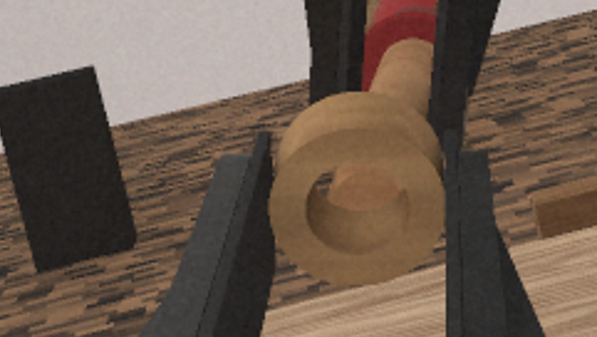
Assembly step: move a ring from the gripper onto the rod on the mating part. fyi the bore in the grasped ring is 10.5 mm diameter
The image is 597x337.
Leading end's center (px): (360, 166)
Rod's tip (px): (368, 205)
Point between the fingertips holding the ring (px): (359, 197)
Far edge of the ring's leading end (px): (335, 237)
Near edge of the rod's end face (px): (380, 174)
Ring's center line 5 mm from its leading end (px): (358, 189)
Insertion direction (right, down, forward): [0.07, -0.25, 0.97]
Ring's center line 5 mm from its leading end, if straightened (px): (352, 187)
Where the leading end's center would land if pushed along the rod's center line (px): (368, 144)
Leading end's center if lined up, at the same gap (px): (360, 230)
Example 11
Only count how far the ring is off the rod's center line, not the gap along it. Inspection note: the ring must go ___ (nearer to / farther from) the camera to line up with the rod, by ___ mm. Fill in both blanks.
Farther from, 7 mm
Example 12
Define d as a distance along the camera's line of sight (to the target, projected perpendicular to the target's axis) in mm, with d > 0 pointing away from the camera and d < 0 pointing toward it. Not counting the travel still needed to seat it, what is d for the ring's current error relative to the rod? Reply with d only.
-7
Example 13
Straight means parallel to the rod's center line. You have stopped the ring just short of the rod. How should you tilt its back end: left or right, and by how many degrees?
Left, 8.1°
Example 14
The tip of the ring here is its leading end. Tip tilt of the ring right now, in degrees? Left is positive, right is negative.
+8.1°
